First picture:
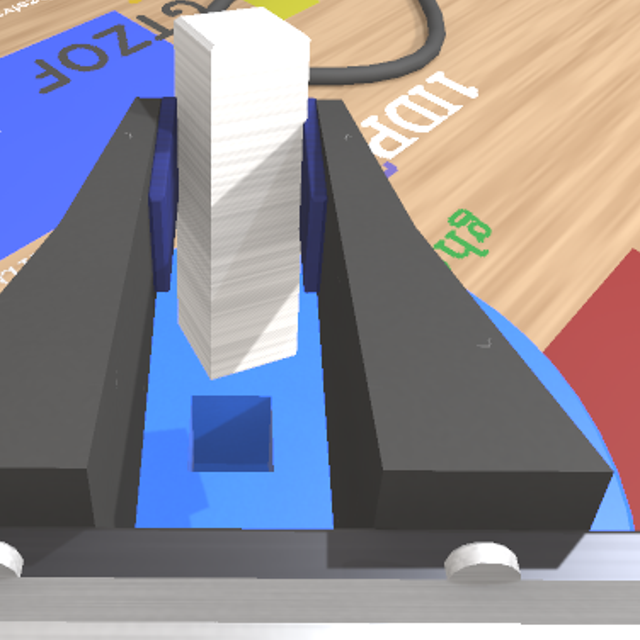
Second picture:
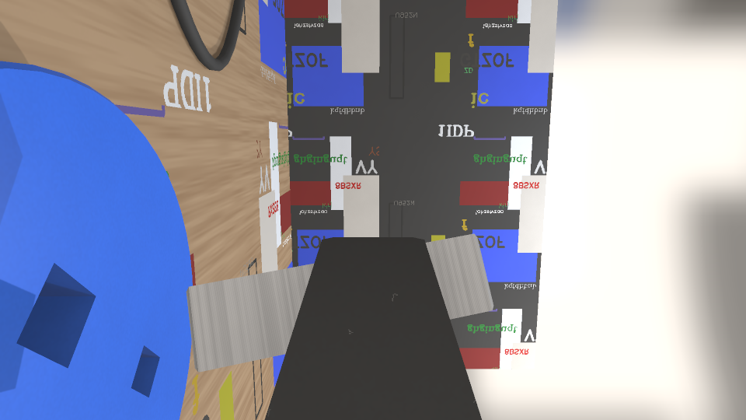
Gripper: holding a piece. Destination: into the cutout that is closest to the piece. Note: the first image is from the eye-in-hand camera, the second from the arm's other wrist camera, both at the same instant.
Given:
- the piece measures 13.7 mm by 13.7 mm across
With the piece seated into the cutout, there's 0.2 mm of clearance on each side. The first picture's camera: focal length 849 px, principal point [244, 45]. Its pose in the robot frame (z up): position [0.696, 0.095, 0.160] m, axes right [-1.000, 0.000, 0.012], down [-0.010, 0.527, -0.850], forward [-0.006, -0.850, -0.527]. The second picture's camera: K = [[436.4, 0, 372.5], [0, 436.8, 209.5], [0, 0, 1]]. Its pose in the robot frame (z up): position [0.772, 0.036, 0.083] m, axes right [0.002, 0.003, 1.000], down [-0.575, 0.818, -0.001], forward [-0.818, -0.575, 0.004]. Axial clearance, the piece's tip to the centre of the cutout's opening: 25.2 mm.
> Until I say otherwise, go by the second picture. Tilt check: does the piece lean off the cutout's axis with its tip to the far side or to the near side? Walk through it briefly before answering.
If it were straight, the piece would be seen about 69° from end-on
It's seen about 74° from end-on
Its tail end leans 74 - 69 = 5° to the far side, so its tip points to the near side
=> near side

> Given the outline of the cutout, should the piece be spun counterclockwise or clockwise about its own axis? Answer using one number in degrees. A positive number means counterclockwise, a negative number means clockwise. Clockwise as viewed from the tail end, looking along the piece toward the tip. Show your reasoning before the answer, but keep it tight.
Across its tip, its midline runs from [197, 292] to [205, 362]
Matched to the cutout, that would run from [201, 295] to [201, 361]
So it's rolled about 24° counterclockwise
=> -24

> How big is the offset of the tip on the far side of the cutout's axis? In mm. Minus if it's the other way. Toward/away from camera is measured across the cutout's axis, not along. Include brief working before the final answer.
The second picture: tip at [201, 327], cutout at [61, 316]
The first picture: tip at [235, 342], cutout at [231, 432]
Let g be the gap along the axis, d the offset away from the second picture's camera, and s the offset downward in the second picture
s ≈ 1.8 mm
In the second picture it looks 20.7 mm out along the axis: 0.82 g + 0.57 d - 0.01 s = 20.7
In the first picture it looks 0.6 mm across the axis (right is positive): 0.94 d + 0.35 s = 0.6
Solving: g = 25.3 mm, d = 0.0 mm
=> 0.0

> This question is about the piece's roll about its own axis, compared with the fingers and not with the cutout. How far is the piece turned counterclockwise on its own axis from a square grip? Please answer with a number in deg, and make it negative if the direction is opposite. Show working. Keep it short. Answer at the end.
Across its tip, its midline runs from [197, 292] to [205, 362]
Square in the fingers, that would run from [201, 295] to [201, 361]
So it's rolled about 24° counterclockwise
=> 24

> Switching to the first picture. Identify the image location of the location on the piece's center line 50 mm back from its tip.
[239, 32]

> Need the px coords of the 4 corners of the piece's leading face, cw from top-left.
[183, 328], [255, 308], [290, 356], [213, 379]

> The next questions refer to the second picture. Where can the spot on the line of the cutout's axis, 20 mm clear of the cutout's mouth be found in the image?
[173, 316]

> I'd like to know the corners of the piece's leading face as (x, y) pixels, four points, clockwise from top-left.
[186, 291], [206, 292], [214, 358], [194, 368]

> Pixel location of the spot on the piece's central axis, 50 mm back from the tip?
[468, 274]

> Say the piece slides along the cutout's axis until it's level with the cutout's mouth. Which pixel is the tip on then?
[59, 327]

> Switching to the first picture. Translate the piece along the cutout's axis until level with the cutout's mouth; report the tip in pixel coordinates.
[234, 441]
